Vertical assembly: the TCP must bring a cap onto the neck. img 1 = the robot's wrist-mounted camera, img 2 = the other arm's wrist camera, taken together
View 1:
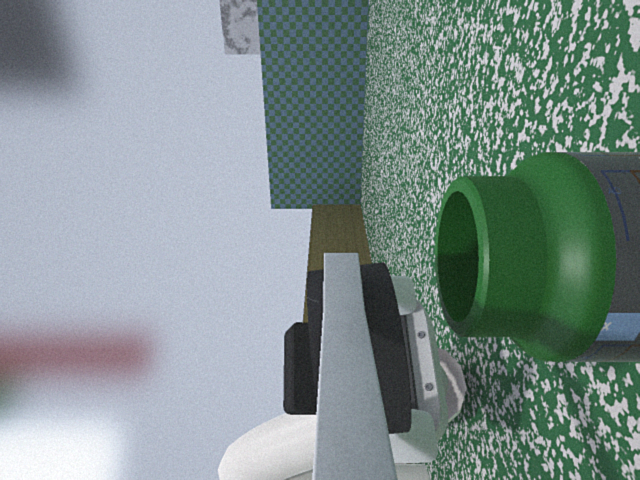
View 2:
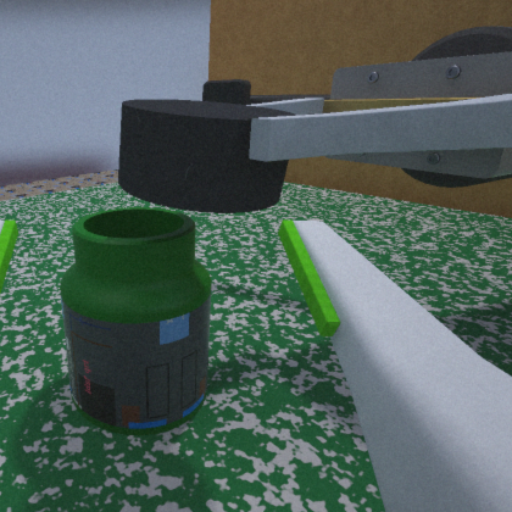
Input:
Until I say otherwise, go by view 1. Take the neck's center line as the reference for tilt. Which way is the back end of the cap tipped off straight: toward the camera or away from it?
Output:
The back end is tipped away from the camera.
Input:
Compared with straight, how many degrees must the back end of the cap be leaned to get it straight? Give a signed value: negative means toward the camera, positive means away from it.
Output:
-2°
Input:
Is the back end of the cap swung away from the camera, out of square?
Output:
Yes
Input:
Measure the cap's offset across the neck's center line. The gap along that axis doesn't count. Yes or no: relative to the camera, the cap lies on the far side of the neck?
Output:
Yes
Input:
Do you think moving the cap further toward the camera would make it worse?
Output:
No
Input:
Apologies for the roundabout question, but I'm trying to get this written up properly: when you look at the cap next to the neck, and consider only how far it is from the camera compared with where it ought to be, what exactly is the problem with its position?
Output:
It's too far from the camera
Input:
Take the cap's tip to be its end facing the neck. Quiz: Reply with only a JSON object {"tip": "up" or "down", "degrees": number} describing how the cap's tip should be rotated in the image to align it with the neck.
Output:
{"tip": "down", "degrees": 7}
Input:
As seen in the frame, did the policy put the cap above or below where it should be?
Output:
Below
